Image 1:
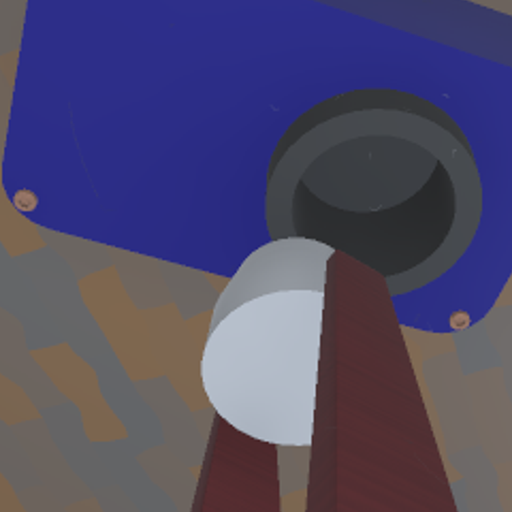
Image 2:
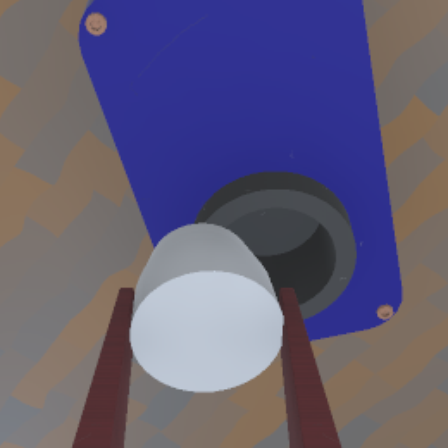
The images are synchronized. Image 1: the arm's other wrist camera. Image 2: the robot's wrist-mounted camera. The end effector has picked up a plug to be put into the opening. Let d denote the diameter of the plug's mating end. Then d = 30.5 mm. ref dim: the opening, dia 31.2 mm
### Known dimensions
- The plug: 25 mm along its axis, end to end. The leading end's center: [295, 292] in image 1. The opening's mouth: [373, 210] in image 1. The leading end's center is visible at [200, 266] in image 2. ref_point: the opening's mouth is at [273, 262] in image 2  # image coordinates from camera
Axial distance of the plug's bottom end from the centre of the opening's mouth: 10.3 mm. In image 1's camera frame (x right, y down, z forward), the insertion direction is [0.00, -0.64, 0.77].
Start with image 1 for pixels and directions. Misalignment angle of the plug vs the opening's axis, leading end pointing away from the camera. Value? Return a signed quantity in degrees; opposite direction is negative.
+4

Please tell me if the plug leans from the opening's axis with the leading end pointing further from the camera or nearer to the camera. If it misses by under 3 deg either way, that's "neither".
further

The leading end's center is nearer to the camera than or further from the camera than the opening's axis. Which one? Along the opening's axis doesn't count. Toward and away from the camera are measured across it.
further

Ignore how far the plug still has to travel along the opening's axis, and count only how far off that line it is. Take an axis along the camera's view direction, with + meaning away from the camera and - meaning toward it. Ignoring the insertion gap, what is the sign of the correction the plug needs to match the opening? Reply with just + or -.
-
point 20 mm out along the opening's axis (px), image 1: [380, 269]
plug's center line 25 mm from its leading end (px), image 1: [297, 370]
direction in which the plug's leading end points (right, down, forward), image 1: [-0.02, -0.58, 0.81]
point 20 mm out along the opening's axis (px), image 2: [278, 312]
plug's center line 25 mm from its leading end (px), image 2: [207, 333]
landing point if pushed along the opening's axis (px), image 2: [200, 242]
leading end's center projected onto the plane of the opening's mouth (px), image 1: [295, 262]
